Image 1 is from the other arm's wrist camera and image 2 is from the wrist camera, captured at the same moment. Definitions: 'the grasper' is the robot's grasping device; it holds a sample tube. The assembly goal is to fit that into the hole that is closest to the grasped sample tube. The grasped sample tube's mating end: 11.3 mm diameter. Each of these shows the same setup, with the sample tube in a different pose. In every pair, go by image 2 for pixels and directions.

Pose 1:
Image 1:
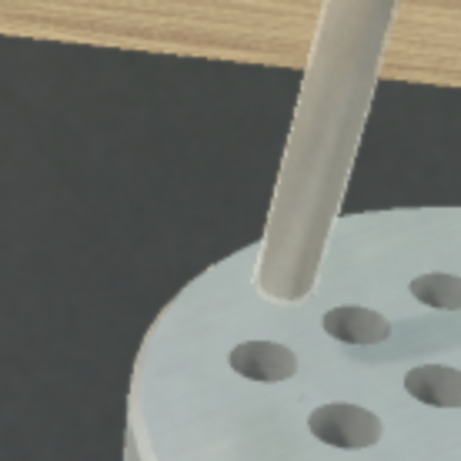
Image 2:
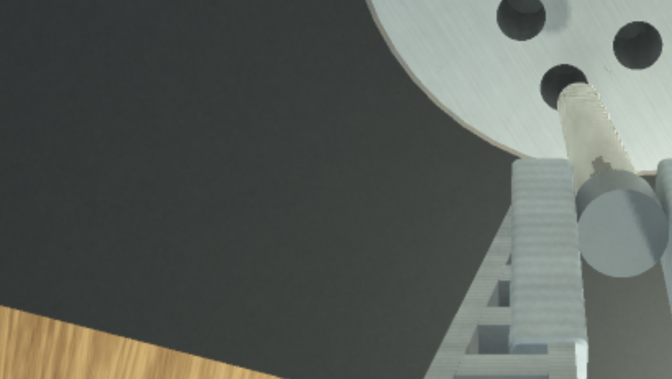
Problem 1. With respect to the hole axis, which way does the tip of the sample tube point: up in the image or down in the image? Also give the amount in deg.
4° down
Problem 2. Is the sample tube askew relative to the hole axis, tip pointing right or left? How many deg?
2° left
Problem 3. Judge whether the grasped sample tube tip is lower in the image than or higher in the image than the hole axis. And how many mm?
0.3 mm higher

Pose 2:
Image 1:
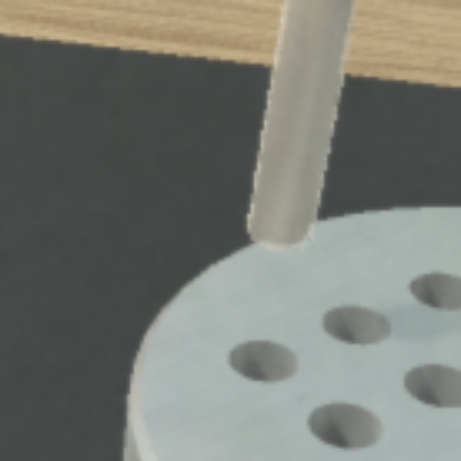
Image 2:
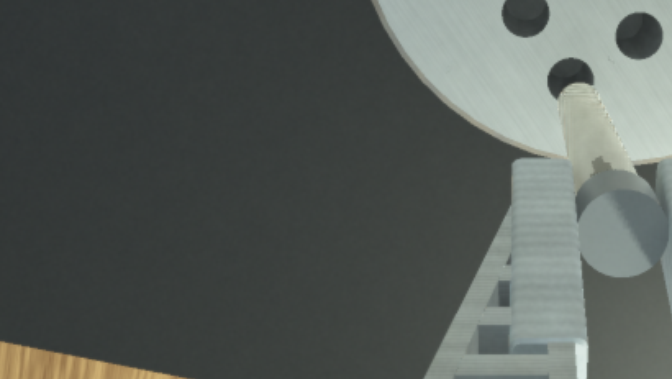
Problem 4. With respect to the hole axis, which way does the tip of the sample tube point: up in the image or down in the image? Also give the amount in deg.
1° down
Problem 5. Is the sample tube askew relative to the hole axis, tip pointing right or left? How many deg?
0°
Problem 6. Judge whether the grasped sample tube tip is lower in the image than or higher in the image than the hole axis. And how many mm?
1.2 mm lower

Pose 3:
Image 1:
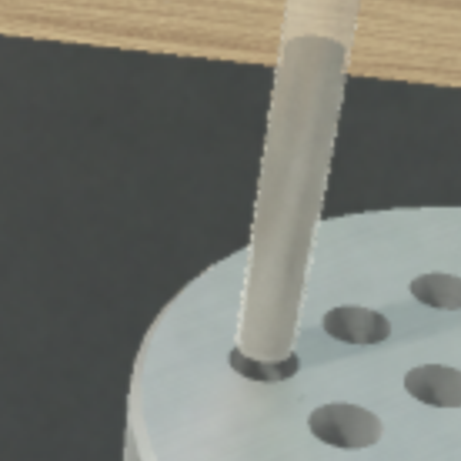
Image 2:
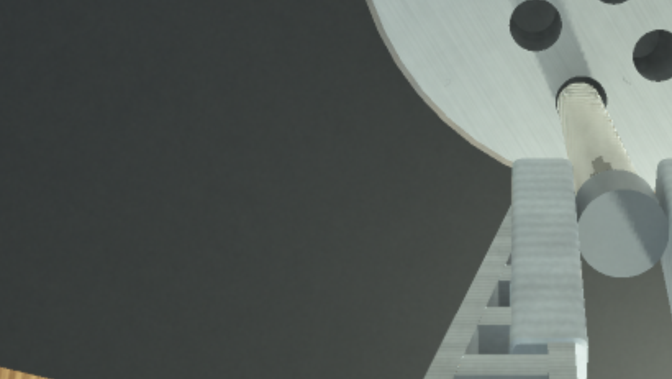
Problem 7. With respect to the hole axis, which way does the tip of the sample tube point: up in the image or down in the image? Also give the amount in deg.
0°
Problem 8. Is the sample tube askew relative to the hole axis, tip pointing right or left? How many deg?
0°
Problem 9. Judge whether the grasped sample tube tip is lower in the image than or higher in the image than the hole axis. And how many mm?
0.1 mm lower

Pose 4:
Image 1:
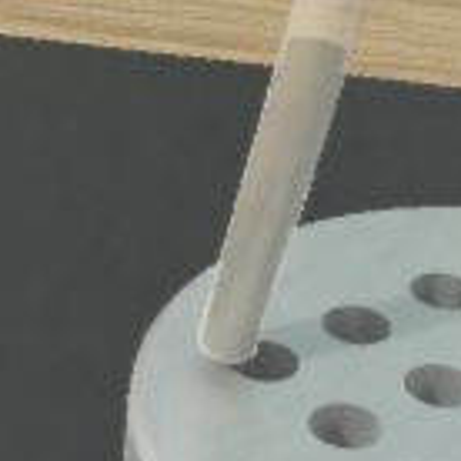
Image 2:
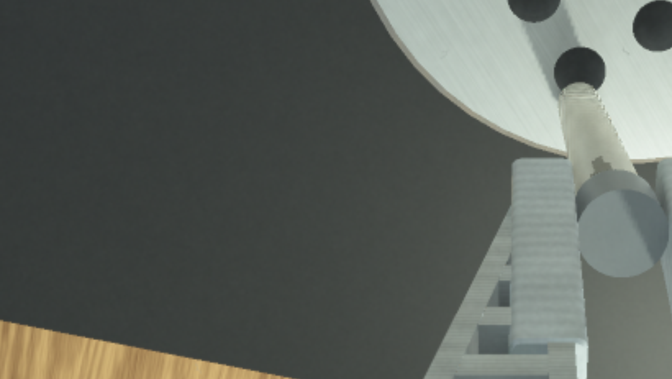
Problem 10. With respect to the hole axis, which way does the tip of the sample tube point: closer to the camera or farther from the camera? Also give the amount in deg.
9° farther
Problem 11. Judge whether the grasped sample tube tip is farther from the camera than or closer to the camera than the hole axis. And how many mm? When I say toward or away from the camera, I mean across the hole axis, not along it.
7.2 mm farther
